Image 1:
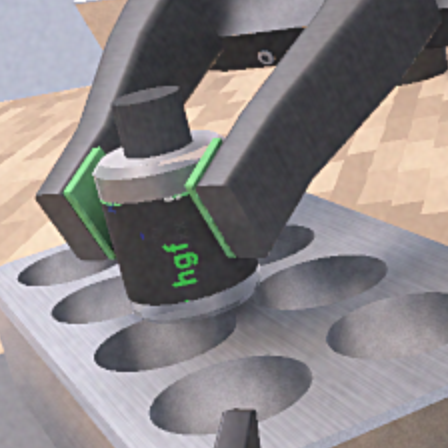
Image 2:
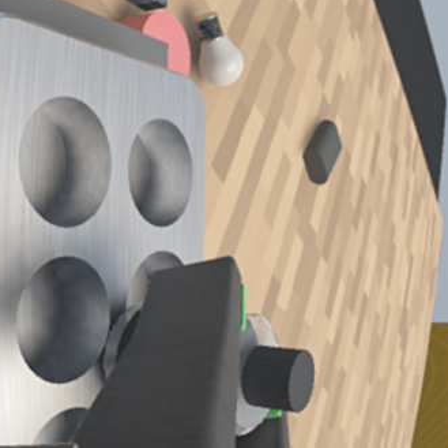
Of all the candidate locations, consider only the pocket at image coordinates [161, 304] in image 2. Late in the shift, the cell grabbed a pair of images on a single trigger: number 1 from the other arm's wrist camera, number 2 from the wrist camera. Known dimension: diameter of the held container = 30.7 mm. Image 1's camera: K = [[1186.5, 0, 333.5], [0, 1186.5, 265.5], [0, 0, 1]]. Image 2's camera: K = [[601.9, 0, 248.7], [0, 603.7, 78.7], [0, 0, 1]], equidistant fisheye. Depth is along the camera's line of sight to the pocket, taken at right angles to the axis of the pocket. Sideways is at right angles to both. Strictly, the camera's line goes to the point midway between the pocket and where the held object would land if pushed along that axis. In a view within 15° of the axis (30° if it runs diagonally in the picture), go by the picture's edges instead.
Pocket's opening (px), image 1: (165, 338)
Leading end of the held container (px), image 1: (198, 299)
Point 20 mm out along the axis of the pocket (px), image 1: (142, 253)
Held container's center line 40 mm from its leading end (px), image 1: (155, 133)
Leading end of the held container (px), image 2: (136, 355)
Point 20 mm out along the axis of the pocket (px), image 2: (221, 311)
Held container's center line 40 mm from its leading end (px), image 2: (269, 377)
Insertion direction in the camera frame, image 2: [-0.88, 0.10, 0.47]
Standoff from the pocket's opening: 1.2 mm
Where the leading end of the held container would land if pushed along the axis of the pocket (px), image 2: (133, 354)
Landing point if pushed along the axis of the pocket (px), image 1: (199, 304)
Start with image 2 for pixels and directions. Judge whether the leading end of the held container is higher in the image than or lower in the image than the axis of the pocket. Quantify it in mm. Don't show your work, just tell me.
Lower, 15.5 mm
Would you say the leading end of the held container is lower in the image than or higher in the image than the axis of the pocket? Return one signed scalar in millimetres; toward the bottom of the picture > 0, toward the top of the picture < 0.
15.5
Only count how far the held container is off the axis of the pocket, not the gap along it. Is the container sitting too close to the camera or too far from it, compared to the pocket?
Too close
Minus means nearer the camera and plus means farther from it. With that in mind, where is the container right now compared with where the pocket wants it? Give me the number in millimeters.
-9.4 mm
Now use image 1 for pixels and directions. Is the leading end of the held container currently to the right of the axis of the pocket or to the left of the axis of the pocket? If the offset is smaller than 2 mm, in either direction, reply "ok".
Right
